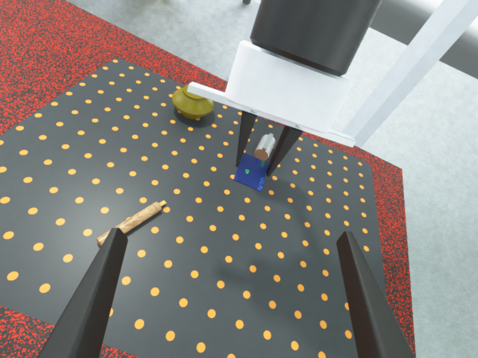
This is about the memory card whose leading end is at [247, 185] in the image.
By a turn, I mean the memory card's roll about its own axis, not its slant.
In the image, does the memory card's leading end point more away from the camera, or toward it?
toward
